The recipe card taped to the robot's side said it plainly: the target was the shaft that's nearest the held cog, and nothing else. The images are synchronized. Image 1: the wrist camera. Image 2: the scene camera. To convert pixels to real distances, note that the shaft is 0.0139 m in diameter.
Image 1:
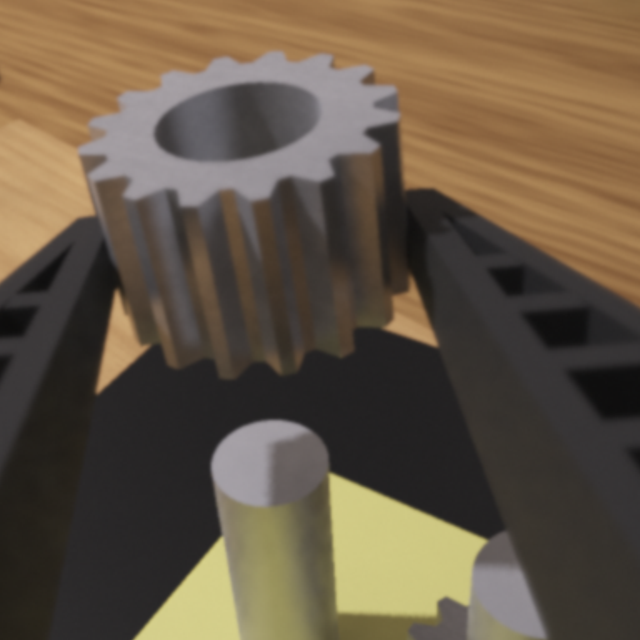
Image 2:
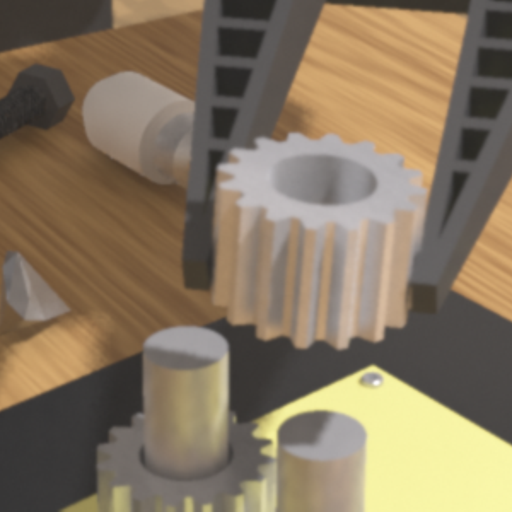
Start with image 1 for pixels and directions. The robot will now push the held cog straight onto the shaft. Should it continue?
Not yet. Swing the held cog's top 4° to the right, pivoting on its bottom. Shift the held cog 2 mm to the left and 2 mm nearer to the camera. Then push it straight on.

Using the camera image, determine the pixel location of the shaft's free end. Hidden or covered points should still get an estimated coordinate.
[269, 461]

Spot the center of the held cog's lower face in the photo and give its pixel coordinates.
[266, 283]

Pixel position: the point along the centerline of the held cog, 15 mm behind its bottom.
[244, 156]

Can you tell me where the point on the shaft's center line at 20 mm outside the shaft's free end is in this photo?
[255, 331]

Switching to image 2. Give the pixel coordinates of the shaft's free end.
[321, 434]

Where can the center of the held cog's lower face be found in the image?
[312, 293]

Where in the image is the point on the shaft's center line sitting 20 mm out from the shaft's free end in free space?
[324, 319]

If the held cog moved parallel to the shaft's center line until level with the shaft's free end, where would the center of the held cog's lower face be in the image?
[309, 439]

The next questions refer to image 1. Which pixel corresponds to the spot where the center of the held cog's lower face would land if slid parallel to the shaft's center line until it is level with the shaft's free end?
[282, 450]

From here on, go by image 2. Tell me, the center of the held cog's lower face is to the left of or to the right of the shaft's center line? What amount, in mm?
left, 2 mm

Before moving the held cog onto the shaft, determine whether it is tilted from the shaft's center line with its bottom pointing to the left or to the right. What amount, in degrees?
left, 3°

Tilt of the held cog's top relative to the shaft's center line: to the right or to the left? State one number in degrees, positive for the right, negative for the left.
3
